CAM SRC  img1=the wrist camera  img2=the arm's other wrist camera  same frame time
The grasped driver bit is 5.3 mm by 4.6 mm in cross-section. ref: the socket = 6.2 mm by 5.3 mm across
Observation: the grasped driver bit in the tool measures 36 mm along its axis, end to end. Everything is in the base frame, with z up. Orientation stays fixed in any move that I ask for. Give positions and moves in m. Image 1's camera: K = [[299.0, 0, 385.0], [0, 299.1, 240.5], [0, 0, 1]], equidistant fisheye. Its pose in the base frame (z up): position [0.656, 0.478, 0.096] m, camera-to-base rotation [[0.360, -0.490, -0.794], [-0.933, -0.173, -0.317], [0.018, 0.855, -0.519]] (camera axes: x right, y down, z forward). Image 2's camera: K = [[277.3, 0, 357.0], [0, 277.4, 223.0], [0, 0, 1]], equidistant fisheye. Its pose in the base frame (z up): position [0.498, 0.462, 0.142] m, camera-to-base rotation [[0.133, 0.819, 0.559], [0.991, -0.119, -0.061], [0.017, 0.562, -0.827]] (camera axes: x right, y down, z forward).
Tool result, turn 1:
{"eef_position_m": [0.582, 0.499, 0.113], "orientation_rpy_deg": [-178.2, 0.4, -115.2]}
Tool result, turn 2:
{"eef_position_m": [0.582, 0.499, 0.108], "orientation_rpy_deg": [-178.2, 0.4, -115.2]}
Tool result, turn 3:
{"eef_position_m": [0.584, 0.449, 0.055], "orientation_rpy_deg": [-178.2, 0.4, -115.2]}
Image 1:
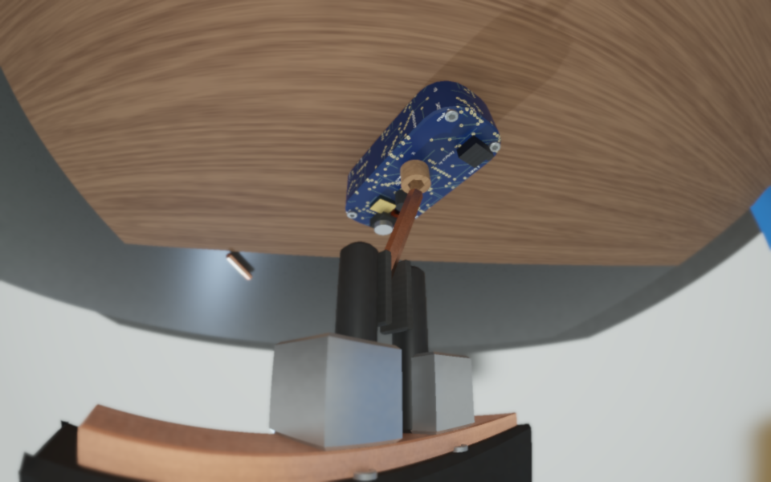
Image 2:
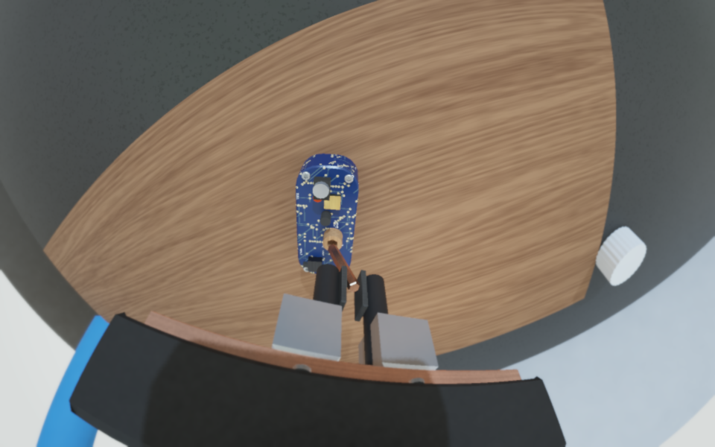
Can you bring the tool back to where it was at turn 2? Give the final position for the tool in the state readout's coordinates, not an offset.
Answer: [0.582, 0.499, 0.108]
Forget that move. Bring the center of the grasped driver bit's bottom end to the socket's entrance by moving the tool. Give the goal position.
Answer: [0.584, 0.449, 0.051]
